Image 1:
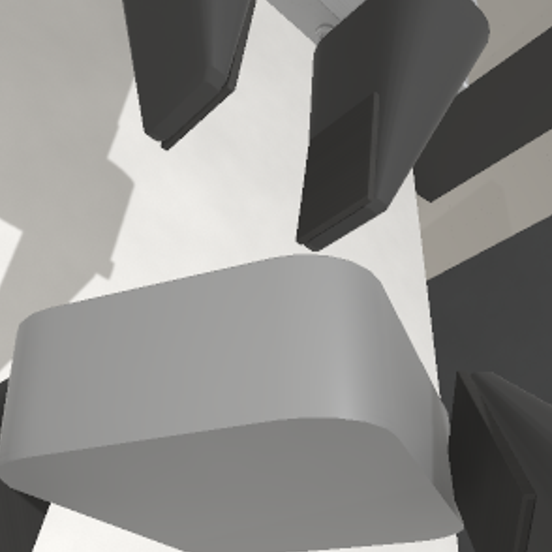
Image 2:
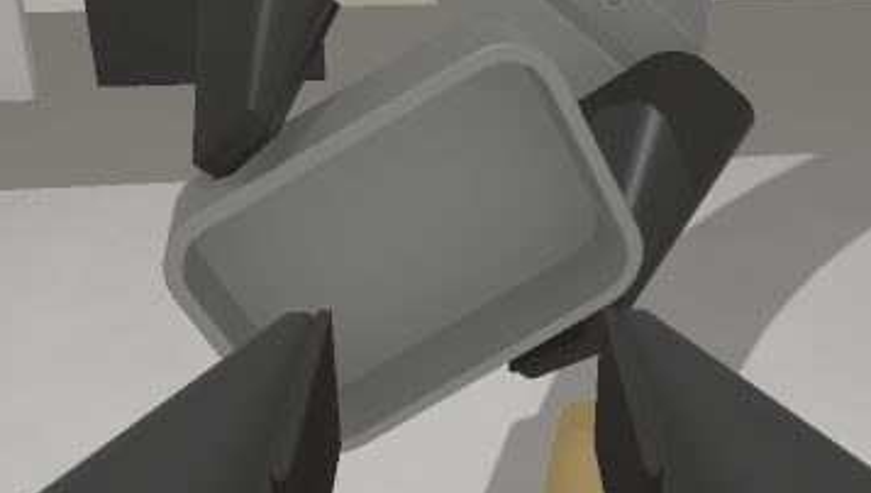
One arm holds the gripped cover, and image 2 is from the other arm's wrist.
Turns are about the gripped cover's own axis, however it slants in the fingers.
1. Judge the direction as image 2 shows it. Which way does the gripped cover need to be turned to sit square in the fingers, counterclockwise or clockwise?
Counterclockwise
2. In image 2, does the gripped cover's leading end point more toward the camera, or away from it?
Toward
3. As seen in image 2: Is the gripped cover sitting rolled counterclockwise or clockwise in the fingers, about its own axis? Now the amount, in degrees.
22 deg clockwise
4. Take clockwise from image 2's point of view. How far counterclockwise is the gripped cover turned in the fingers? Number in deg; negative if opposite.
-22
